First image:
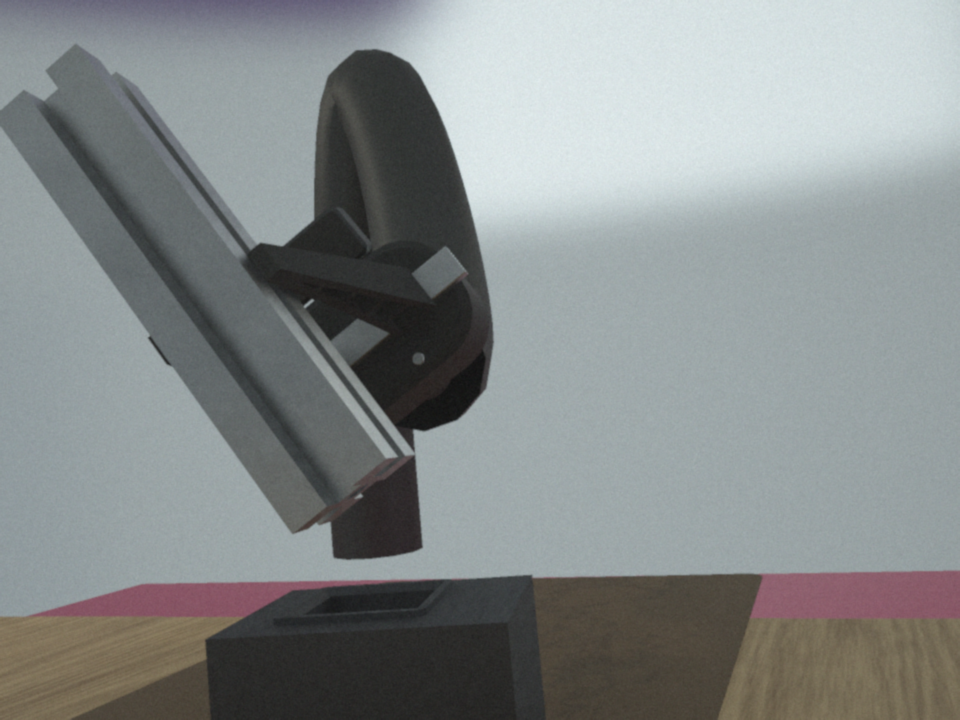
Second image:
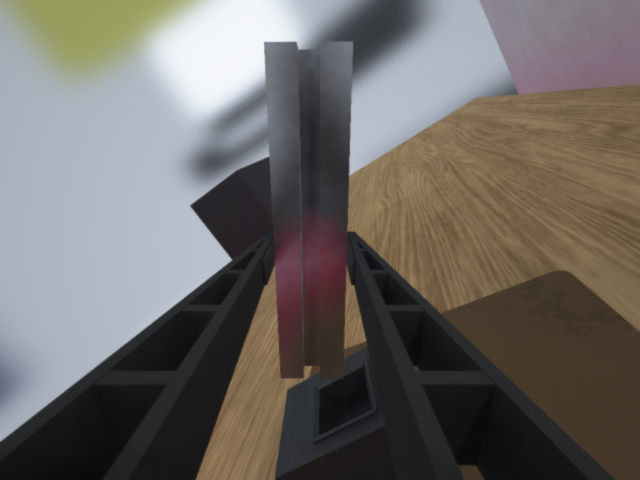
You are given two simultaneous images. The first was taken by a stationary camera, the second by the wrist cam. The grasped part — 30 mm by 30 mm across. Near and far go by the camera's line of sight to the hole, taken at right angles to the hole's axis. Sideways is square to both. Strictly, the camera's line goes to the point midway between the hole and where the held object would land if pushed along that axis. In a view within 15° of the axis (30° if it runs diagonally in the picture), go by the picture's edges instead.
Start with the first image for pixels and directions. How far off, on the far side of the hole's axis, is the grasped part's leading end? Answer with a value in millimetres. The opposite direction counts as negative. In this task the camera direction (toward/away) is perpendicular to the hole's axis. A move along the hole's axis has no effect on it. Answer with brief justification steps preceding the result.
The first image: tip at (357,492), hole at (368,597)
The second image: tip at (312,357), hole at (340,396)
Let g be the gap along the axis, d the offset away from the first image's camera, and s the offset to the right in the first image
s ≈ -0.6 mm
In the first image it looks 26.6 mm out along the axis: 0.98 g + 0.18 d = 26.6
In the second image it looks 23.0 mm out along the axis: 0.79 g - 0.61 d + 0.08 s = 23.0
Solving: g = 27.5 mm, d = -2.1 mm
Answer: -2.1
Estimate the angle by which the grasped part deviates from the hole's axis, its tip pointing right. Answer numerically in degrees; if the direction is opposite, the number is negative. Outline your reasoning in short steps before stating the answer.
Tip at (357,492)
50 mm back along its center line: (247,343)
If it were straight, that would be at (341,301)
The difference has a component of 98.8 px left
At about 3.83 px/mm, that's 98.8 / 3.83 = 25.8 mm
Its top leans asin(25.8 / 50) = 31° that way, so its tip points right
Answer: 31
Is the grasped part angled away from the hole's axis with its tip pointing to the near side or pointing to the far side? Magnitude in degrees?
near side, 12°
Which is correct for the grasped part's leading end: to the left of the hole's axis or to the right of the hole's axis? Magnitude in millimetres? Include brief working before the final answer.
Tip at (357,492), hole at (368,597)
Gap along the axis ≈ 27.5 mm
Pushed straight in, it lands at (366,599)
Its miss has a component of 2.2 px left
Scale that way ≈ 3.91 px/mm
Offset = 2.2 / 3.91 = 0.6 mm
Answer: left, 0.6 mm
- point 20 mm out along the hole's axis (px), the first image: (361,519)
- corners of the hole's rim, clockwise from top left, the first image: (291,614), (331,588), (437,582), (411,606)
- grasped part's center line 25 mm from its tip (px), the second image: (312,315)
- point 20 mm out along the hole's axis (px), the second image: (320,370)
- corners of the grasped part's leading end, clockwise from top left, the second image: (287,339), (339,339), (343,378), (280,378)
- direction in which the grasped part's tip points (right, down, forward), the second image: [0.00, 0.95, 0.31]
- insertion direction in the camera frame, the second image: [0.55, 0.80, 0.24]
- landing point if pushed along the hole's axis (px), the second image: (340,392)
